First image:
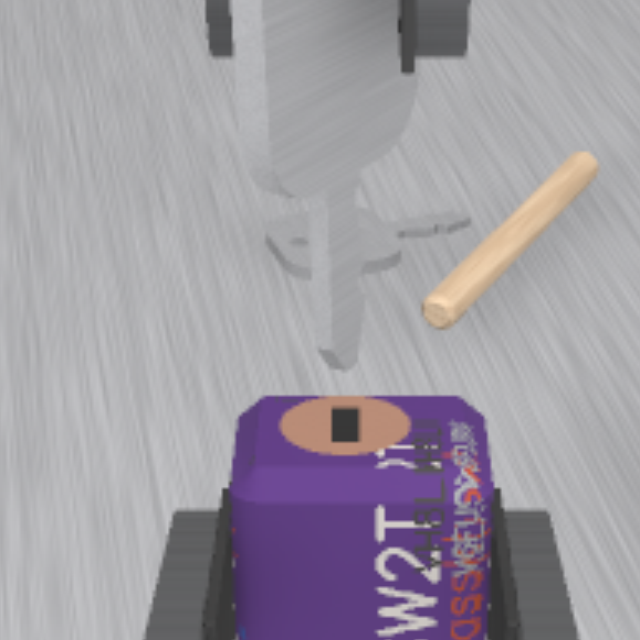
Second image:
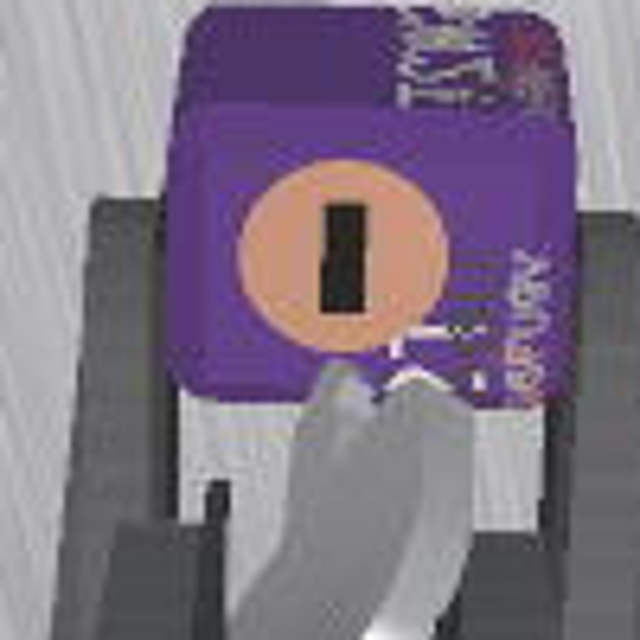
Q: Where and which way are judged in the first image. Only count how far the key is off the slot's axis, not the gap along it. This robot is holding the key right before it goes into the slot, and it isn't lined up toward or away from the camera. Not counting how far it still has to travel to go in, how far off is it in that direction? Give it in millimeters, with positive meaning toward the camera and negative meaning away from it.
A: +3.9 mm

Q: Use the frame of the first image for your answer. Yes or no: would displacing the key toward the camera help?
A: No

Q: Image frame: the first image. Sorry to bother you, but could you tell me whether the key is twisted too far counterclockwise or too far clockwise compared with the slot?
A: Clockwise
